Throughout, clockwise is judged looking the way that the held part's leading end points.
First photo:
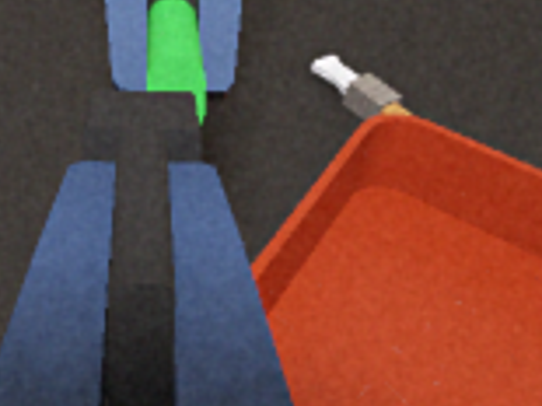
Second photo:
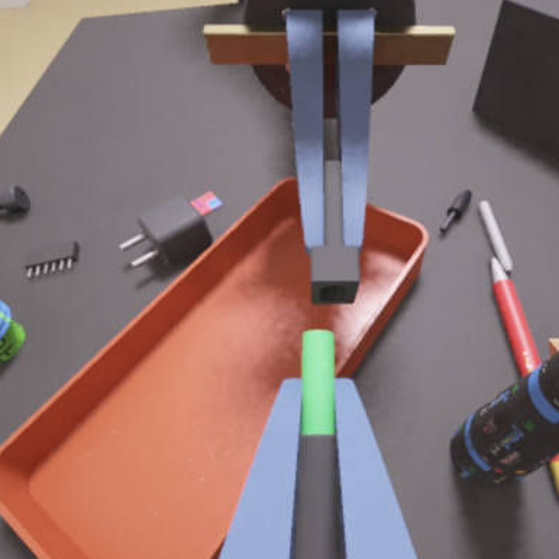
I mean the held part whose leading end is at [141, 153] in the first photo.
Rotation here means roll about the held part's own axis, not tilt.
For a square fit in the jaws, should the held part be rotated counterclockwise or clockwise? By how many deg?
0.0°
